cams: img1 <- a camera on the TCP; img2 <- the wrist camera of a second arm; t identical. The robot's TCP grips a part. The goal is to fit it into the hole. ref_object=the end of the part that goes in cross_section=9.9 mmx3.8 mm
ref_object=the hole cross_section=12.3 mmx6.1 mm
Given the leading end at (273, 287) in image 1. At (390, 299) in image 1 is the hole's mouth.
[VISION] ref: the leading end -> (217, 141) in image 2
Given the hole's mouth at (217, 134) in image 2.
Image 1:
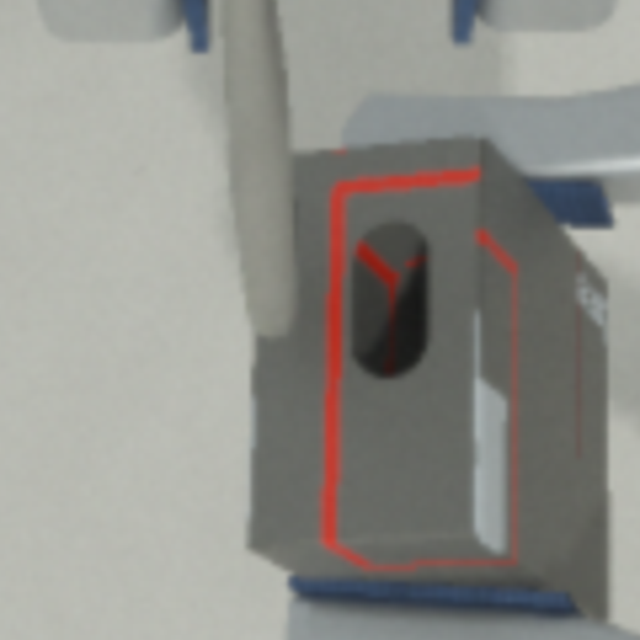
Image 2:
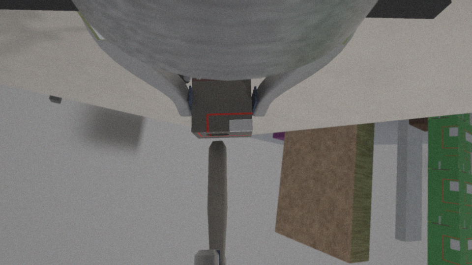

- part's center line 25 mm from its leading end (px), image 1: (263, 182)
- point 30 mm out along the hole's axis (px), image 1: (243, 167)
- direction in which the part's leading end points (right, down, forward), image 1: [-0.04, 0.28, 0.96]
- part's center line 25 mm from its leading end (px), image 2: (217, 184)
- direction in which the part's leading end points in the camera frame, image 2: [-0.03, -0.86, 0.50]
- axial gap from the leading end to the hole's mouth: 3 mm
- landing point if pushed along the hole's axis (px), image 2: (217, 137)
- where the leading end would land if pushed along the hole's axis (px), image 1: (284, 296)

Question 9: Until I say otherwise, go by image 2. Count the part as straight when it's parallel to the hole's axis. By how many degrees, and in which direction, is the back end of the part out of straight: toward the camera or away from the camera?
20°, toward the camera

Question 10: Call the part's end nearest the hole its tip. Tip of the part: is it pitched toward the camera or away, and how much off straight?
Away, 20°

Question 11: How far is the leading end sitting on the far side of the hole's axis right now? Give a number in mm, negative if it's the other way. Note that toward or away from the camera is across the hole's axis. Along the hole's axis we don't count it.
+9

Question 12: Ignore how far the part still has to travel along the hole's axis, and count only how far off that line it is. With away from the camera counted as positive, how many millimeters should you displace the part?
-9 mm

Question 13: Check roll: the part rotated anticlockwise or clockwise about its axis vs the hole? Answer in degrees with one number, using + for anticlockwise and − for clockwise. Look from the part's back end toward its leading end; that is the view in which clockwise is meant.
+3

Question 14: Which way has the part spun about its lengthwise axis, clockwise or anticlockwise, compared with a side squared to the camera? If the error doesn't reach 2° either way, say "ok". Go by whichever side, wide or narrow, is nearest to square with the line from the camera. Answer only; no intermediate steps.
anticlockwise

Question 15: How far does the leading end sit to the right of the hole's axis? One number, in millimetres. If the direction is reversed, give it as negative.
0

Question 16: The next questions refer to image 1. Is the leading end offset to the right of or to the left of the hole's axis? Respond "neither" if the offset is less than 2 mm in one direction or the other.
left

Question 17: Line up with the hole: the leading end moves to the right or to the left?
right
